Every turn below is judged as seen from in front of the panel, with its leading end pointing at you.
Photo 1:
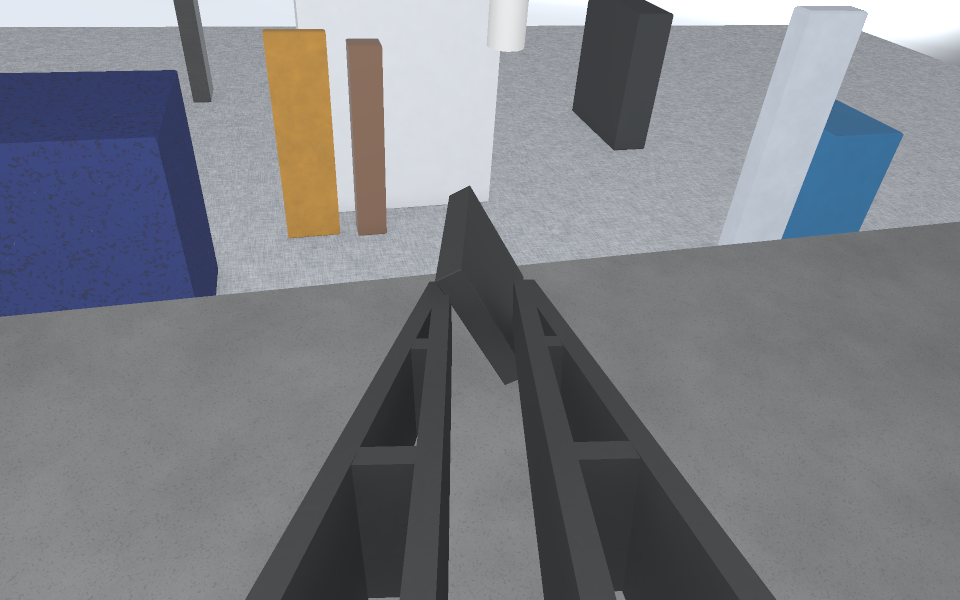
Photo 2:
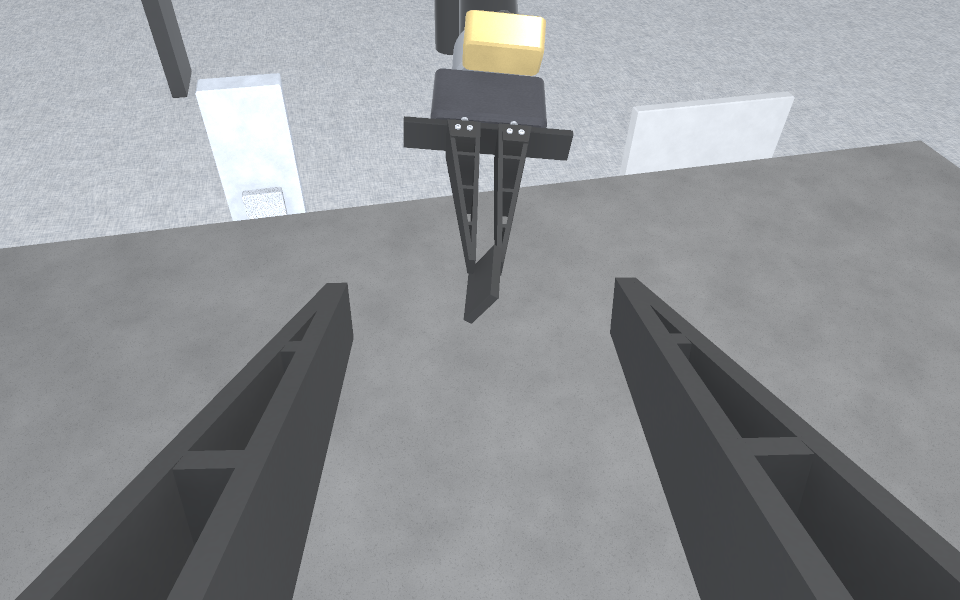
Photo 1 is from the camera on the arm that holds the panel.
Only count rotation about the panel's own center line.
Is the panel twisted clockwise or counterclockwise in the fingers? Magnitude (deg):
Clockwise, 28.4°

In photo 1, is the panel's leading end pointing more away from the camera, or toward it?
Away
